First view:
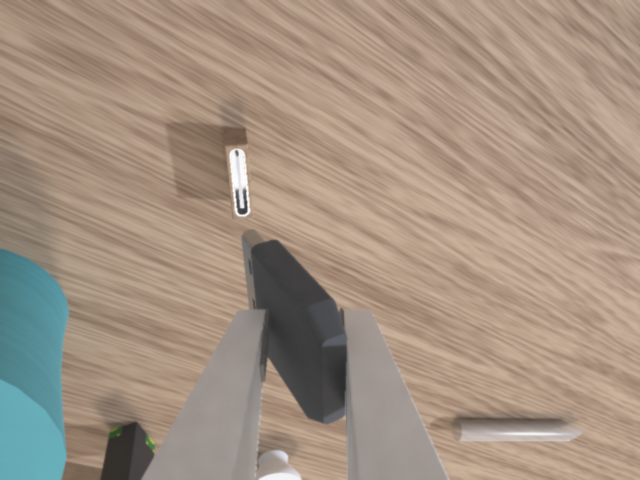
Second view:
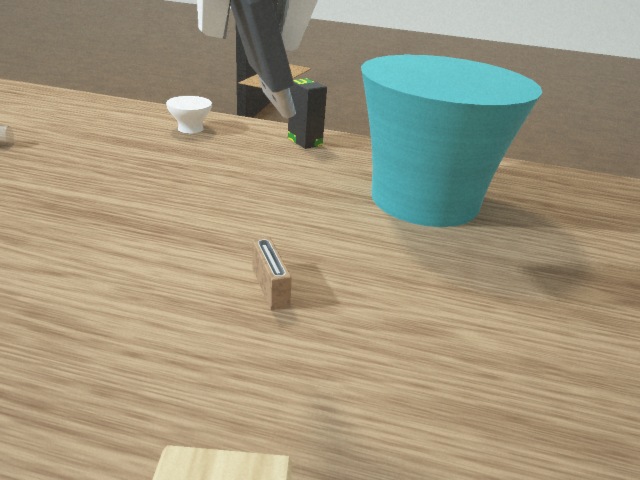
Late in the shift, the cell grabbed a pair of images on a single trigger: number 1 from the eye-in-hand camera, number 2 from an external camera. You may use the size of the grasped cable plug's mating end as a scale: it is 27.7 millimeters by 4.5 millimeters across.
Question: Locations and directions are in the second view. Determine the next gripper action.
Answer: Swing the grasped cable plug's back end 17° right and 9° to the far side, pivoting on its tip. Move the grasped cable plug 1.4 mm left and 9.0 mm to the far side. Then guide it straight in.
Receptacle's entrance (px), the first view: [240, 183]
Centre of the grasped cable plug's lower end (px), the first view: [253, 275]
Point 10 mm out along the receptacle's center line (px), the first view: [241, 196]
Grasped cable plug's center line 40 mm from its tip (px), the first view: [327, 371]
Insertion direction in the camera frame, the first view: [-0.17, -0.54, 0.82]
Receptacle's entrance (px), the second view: [271, 256]
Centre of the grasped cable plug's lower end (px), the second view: [278, 101]
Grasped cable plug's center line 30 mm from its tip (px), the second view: [252, 13]
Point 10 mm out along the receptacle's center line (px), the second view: [271, 237]
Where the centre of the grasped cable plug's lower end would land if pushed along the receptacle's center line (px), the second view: [274, 269]
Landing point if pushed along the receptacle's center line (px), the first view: [241, 161]
